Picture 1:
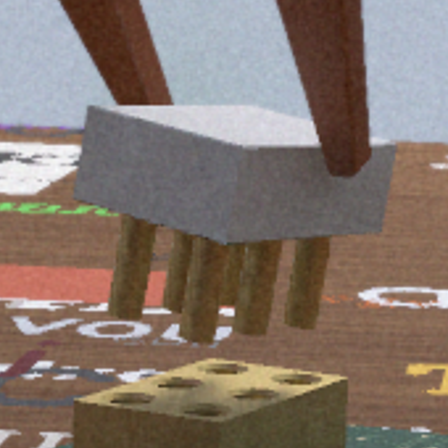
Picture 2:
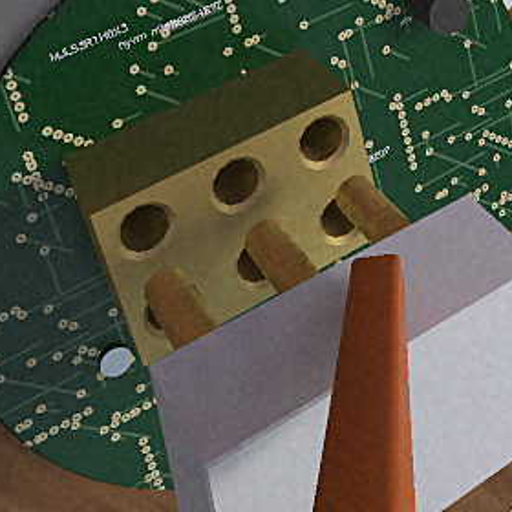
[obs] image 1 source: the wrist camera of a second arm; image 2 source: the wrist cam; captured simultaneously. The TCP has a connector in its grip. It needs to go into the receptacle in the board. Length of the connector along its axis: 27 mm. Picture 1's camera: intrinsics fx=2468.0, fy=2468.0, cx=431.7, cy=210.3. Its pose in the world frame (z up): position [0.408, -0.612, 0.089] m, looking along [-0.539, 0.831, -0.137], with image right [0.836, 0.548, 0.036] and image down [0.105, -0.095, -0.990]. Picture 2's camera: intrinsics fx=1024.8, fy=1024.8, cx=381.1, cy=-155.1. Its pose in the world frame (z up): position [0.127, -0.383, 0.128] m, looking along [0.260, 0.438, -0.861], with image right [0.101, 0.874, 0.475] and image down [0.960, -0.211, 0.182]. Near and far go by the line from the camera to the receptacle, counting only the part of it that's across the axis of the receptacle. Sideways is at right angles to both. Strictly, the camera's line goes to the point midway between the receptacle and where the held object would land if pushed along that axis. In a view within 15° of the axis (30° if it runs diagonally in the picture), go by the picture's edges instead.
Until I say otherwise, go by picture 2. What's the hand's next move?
Swing the connector's back end 8° toward the viewer, pivoting on its leading end. Roll it 5° anticlockwise, as seen from its back end. Move the connector 0.17 cm to the right. Then push it straight in.
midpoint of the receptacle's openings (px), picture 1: (214, 388)
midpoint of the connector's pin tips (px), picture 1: (213, 320)
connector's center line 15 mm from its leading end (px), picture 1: (232, 212)
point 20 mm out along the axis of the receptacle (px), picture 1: (218, 243)
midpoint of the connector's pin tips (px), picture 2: (268, 276)
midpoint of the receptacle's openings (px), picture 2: (250, 224)
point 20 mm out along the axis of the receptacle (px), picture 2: (317, 317)
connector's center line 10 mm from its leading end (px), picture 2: (311, 333)
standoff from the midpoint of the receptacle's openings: 0.97 cm
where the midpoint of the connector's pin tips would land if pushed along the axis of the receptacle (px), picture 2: (239, 234)
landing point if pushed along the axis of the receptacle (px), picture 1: (211, 390)
